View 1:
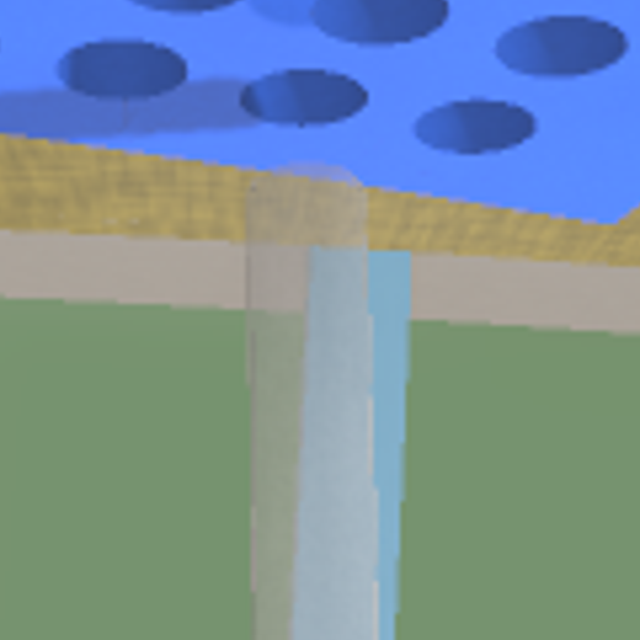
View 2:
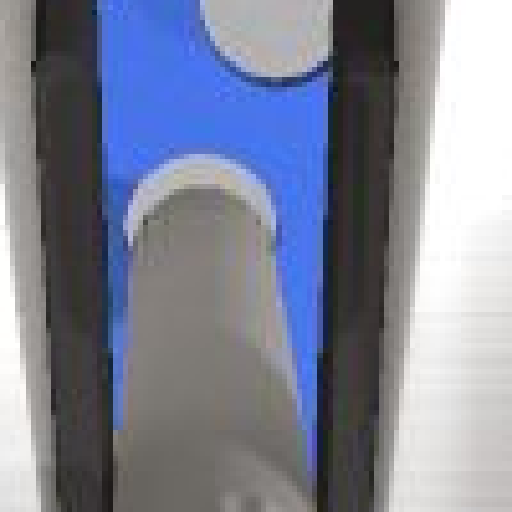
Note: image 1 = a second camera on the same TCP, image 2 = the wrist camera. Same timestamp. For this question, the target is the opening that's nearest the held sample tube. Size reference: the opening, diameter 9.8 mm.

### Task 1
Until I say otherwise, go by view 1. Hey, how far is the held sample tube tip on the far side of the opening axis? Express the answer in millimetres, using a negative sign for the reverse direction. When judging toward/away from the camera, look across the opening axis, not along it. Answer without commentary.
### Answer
0
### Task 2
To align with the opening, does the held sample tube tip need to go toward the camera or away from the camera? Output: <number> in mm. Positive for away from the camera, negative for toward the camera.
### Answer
0
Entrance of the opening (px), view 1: [303, 98]
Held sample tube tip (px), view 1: [305, 184]
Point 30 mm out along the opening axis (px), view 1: [311, 477]
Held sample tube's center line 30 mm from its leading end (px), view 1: [314, 575]
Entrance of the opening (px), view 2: [201, 235]
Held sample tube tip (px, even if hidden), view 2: [202, 258]
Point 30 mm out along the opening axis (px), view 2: [204, 330]
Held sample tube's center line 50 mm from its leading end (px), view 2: [211, 450]
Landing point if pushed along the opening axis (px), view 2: [201, 238]
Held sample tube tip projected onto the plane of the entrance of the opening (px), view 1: [303, 99]
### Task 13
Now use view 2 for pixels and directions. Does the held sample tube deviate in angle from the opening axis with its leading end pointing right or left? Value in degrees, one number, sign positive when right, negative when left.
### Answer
-0.1
